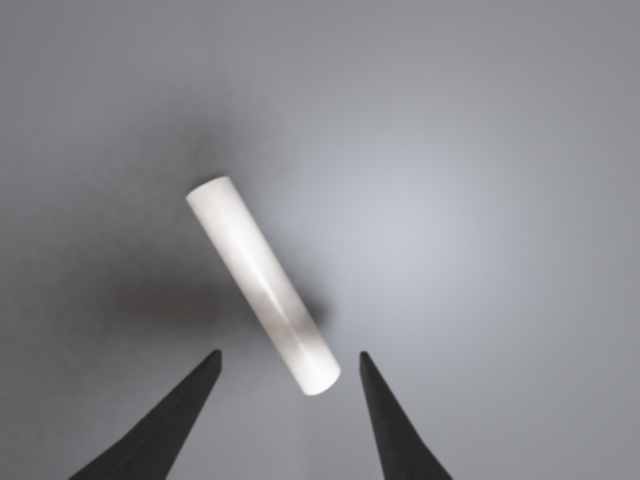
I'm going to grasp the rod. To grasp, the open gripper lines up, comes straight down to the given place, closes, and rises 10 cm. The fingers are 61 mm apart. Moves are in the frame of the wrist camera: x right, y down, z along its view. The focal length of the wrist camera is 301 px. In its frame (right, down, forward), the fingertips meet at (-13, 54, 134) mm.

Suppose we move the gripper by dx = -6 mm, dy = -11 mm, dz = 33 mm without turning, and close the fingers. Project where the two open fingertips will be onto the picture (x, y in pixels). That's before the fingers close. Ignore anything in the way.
(230, 316) and (340, 318)

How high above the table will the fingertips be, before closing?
18 mm

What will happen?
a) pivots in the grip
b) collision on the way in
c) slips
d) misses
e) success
c

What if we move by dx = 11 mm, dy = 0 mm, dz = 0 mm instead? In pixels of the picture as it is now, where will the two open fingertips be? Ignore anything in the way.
(246, 359) and (383, 361)

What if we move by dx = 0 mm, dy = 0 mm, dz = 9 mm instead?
(228, 352) and (357, 353)
